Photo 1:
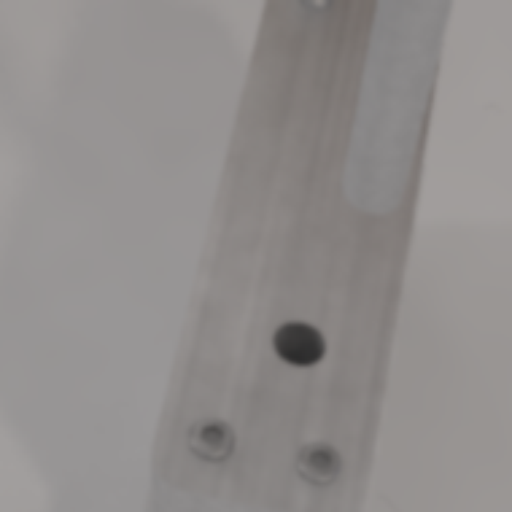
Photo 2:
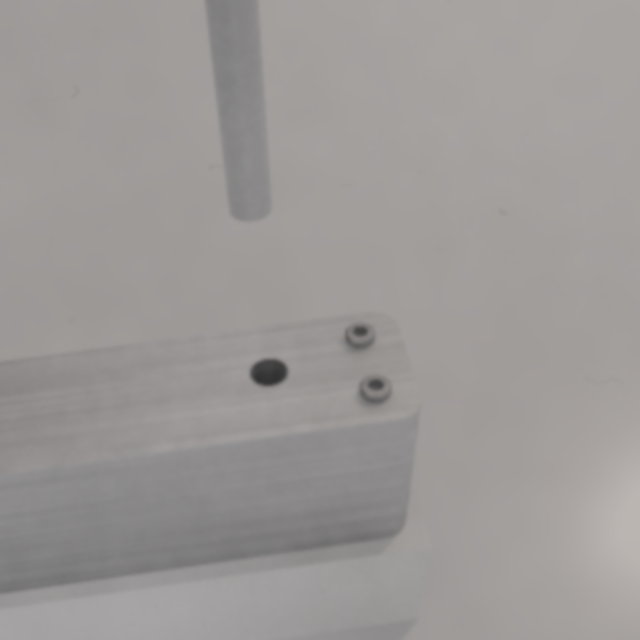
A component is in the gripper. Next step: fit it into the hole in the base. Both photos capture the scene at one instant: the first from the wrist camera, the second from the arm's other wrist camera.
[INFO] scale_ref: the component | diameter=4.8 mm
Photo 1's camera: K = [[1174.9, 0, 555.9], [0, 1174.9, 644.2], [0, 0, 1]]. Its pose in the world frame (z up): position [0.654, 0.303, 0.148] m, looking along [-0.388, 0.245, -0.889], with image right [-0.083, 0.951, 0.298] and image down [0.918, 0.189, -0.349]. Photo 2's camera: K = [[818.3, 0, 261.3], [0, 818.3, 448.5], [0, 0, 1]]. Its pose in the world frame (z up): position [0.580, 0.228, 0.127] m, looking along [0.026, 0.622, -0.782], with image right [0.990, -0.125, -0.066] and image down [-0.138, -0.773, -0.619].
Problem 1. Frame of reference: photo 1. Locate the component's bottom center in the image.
(372,189)
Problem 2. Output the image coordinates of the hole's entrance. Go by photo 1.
(299,343)
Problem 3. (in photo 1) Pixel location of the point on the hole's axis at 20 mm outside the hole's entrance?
(325,202)
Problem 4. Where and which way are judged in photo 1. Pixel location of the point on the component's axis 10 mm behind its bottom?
(394,94)
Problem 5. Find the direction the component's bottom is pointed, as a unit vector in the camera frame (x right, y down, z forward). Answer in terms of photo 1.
[-0.30, 0.35, 0.89]
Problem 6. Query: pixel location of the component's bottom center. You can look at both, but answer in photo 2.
(250,208)
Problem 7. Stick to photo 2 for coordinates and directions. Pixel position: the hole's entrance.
(268,372)
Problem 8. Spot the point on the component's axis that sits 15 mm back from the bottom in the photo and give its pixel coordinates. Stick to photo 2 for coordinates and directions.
(238,75)
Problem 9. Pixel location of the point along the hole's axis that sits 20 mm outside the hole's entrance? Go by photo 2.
(258,246)
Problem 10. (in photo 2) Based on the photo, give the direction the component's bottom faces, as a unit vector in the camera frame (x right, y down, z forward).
[0.07, 0.62, 0.78]
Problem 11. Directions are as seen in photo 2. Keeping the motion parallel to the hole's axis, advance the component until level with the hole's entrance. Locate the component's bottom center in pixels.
(263,353)
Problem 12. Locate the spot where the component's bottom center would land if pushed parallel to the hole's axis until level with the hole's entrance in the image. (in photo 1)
(335,350)
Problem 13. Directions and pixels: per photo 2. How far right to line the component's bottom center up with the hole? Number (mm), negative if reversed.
0.5
